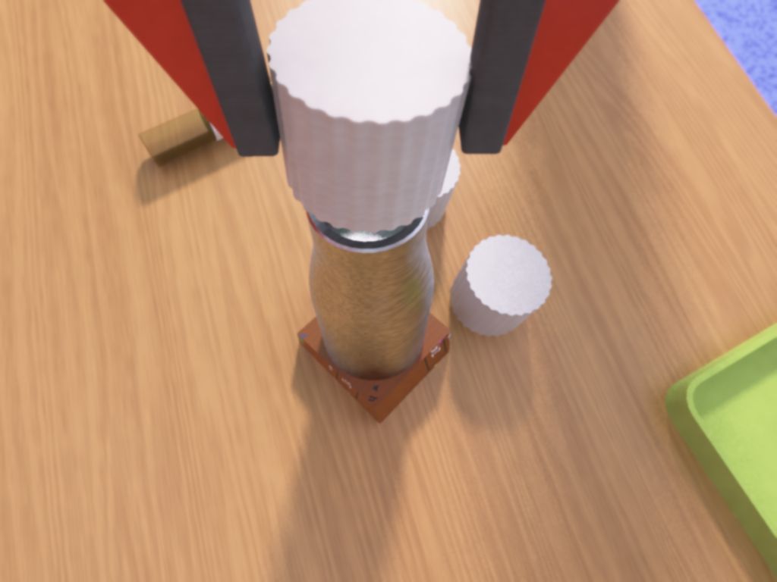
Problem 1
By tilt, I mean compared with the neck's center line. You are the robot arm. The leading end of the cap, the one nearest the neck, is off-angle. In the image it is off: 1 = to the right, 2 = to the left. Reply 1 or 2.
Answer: 2
